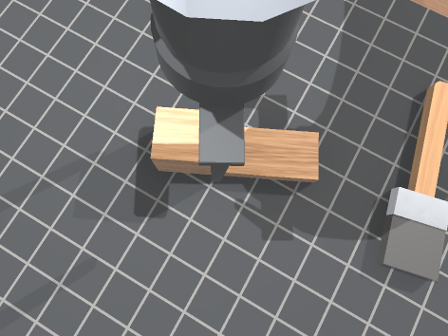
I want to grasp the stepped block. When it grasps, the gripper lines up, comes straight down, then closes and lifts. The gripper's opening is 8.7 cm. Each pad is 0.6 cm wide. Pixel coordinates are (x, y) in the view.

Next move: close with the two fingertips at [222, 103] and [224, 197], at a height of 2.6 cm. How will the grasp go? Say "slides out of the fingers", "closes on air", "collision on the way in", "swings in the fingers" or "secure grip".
secure grip
